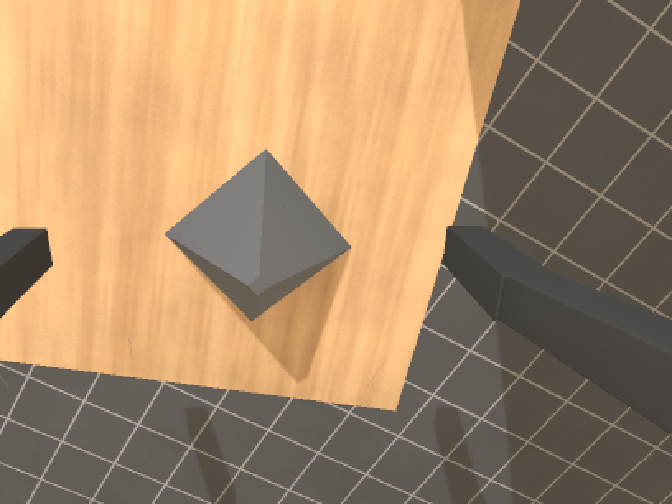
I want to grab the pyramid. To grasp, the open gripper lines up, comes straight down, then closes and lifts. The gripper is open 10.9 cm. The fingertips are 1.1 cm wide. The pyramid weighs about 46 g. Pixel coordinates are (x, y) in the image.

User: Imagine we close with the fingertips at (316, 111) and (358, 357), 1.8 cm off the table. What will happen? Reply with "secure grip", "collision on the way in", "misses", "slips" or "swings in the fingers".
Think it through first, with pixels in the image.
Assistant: Way in: clear.
Between the pads: nothing. They close 0.4 cm to the side of it.
Answer: misses
